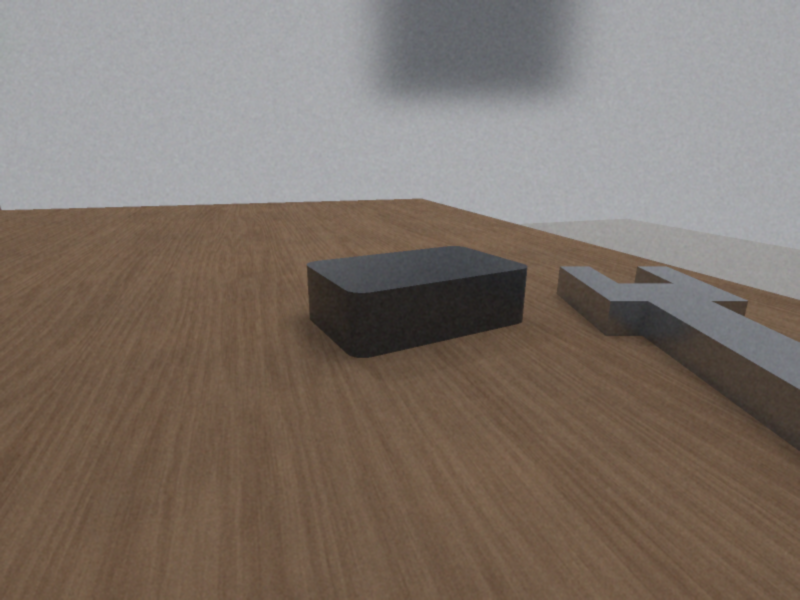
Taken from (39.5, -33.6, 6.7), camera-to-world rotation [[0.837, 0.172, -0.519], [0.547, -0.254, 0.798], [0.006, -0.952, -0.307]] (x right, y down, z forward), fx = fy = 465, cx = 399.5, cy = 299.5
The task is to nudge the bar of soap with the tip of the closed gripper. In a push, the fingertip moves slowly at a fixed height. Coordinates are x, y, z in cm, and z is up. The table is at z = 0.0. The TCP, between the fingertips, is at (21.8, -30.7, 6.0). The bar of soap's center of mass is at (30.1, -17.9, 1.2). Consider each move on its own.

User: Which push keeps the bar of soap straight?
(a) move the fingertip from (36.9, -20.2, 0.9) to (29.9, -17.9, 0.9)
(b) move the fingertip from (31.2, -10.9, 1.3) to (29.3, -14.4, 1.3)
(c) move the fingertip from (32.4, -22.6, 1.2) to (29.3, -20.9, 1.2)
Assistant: (a)

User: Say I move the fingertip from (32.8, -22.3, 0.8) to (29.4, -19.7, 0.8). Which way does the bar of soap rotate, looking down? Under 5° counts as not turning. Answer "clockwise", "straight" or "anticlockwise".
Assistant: clockwise
